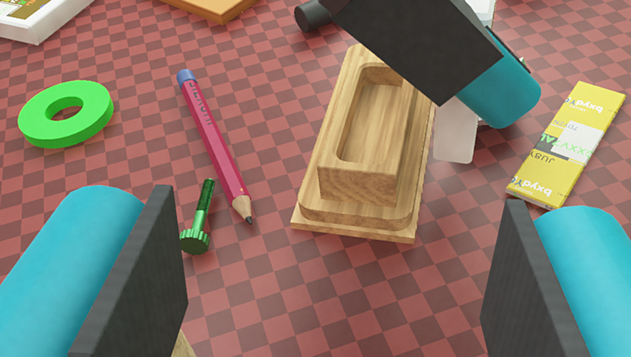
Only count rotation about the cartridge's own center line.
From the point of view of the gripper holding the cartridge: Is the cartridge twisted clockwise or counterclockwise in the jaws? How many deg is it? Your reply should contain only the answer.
Clockwise, 27°

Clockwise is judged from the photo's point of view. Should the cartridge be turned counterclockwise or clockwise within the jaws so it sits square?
Counterclockwise

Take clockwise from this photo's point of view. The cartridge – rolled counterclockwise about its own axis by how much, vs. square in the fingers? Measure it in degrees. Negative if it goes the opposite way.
-27
